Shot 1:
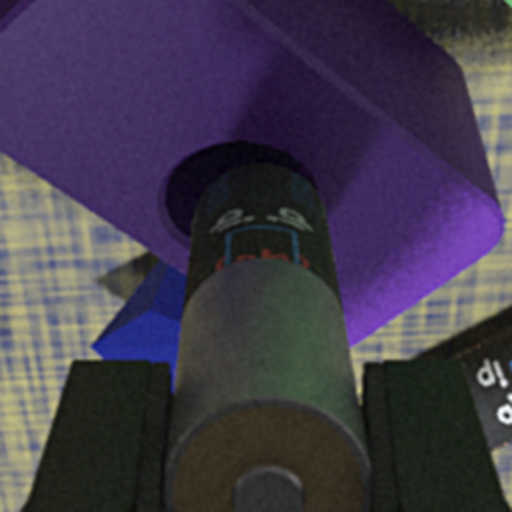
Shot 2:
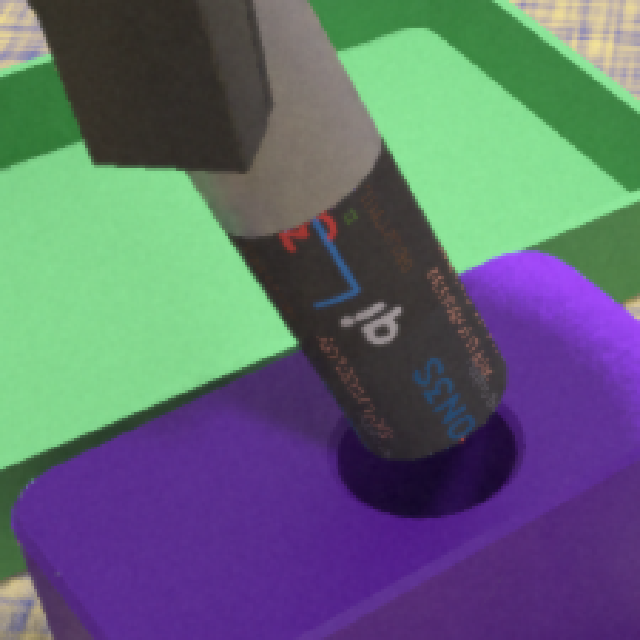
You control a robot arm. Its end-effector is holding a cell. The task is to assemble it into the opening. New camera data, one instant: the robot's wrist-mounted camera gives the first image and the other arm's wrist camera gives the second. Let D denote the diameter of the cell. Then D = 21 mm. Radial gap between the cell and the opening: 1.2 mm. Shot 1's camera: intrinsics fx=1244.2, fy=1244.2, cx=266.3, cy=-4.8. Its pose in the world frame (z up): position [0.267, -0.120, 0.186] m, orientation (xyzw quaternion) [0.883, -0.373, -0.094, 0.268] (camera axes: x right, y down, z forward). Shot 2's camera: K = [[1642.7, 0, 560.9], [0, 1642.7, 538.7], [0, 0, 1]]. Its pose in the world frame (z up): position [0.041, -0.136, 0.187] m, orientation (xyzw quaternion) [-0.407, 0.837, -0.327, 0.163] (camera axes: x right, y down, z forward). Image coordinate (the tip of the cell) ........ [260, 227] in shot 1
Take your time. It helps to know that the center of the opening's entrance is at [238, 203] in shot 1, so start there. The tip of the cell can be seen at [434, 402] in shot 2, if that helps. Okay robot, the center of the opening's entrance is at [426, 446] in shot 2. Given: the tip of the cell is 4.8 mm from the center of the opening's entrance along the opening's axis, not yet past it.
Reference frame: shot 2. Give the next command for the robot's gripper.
Tilt the cell's tail end 21 degrees to the right and 5 degrees nearer to the camera, pivoting on its leading end. Move the cell 1.5 mm to the left and 3.0 mm nearer to the camera. Then push it straight in.
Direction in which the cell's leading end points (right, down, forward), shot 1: [-0.02, -0.20, 0.98]
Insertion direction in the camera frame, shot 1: [-0.03, -0.54, 0.84]
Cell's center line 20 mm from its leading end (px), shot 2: [363, 283]
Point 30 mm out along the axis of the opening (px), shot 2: [408, 258]
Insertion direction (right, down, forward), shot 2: [0.01, 0.68, 0.73]
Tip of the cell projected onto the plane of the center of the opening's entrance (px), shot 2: [436, 429]
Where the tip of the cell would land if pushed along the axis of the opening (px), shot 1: [259, 206]

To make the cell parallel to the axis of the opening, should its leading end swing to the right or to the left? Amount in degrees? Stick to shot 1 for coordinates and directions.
1 degree left
